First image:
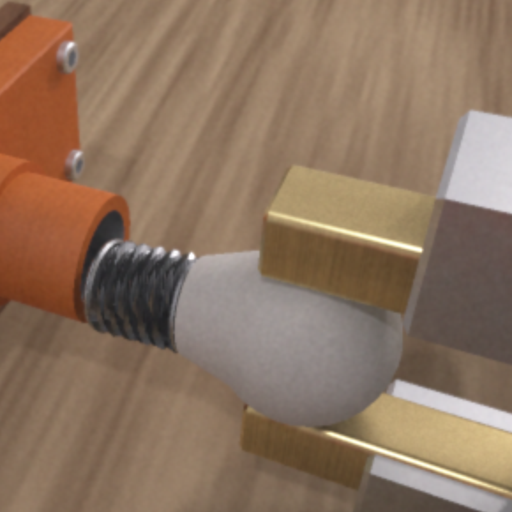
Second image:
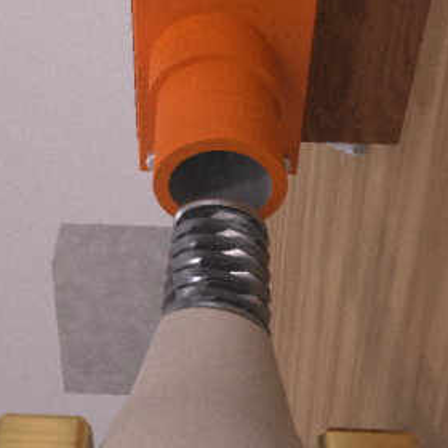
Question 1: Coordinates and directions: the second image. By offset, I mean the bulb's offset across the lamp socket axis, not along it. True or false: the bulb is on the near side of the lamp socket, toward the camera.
False

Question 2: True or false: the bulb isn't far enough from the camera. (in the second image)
False

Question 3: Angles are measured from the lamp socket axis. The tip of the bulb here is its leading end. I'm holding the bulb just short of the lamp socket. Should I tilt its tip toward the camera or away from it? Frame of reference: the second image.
Away from the camera.

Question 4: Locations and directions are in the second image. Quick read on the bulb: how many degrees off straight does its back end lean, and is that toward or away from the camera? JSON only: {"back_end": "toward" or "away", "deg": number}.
{"back_end": "away", "deg": 2}

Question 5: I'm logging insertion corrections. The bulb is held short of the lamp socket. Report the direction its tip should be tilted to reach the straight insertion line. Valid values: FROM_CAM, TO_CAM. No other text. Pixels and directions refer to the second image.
FROM_CAM

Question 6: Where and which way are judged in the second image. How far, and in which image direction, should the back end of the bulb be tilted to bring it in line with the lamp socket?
7° to the right

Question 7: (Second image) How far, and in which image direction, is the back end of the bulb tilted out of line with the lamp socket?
7° to the left

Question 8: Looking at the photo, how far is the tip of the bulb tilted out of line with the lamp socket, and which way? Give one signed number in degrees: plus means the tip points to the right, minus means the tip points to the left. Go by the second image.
7°
